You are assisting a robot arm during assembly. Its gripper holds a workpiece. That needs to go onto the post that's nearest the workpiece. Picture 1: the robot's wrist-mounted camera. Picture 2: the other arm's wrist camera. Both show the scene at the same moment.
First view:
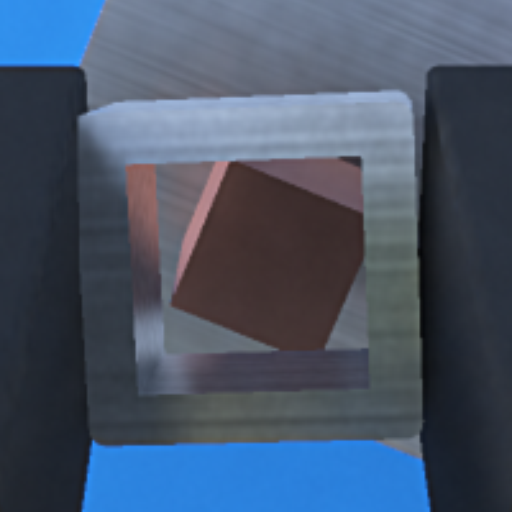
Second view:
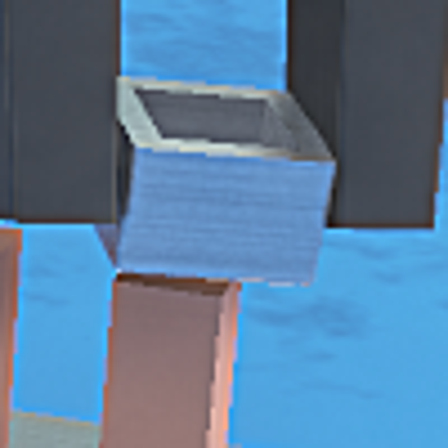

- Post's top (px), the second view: [178, 271]
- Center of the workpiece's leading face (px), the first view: [263, 248]
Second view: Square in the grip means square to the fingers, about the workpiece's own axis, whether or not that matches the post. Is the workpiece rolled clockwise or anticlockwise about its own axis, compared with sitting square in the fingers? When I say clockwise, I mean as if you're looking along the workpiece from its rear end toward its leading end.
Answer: Anticlockwise
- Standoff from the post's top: 4.1 mm
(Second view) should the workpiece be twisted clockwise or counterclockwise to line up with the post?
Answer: clockwise
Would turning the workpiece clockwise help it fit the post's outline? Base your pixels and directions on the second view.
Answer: Yes.
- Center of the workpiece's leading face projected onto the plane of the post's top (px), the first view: [263, 237]
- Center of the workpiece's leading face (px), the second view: [193, 239]
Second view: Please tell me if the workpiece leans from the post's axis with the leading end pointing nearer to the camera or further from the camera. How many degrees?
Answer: Further, 2°
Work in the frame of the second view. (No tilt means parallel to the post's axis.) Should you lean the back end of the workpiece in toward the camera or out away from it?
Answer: away
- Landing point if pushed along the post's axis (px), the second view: [189, 278]
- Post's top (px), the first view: [274, 263]
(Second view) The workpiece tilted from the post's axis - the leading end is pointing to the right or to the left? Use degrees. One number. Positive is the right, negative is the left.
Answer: -5
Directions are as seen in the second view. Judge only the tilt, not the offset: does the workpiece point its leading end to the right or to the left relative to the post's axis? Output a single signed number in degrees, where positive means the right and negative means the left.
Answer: -5
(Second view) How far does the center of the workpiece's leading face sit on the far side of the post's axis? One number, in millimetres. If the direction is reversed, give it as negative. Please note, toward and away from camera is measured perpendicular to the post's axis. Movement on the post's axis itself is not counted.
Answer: -1.7
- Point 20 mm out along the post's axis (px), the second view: [195, 80]
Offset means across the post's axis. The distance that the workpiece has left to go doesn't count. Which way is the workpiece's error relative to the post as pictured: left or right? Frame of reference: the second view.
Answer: Right
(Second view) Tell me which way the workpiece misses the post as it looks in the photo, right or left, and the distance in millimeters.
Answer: Right, 1.1 millimeters
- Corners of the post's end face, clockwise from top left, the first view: [230, 158], [380, 220], [317, 365], [169, 305]
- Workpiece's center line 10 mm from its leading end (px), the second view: [210, 146]
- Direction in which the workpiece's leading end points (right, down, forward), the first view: [0.08, -0.14, 0.99]
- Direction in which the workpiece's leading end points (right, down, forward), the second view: [-0.16, 0.90, 0.40]
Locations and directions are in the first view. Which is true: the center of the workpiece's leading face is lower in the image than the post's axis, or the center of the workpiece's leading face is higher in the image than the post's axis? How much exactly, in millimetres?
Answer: Higher, 1.9 mm
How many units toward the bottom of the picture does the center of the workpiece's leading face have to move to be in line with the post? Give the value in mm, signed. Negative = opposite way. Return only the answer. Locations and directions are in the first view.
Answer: 1.9
